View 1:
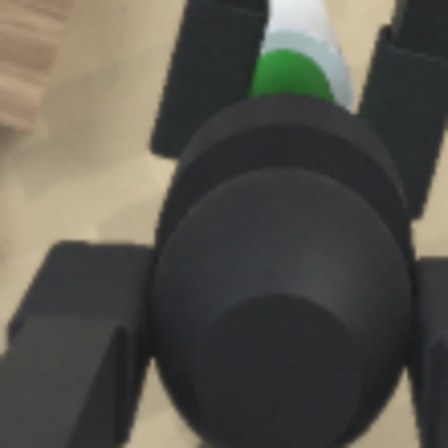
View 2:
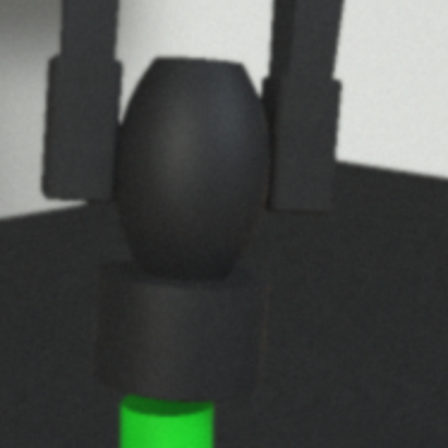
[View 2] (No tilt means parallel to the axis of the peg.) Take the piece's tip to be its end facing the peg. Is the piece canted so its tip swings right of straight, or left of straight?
Left
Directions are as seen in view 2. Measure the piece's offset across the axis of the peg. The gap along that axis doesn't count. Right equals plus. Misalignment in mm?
1 mm
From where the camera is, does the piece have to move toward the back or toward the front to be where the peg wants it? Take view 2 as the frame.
front
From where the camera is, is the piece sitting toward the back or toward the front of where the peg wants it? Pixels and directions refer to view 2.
back
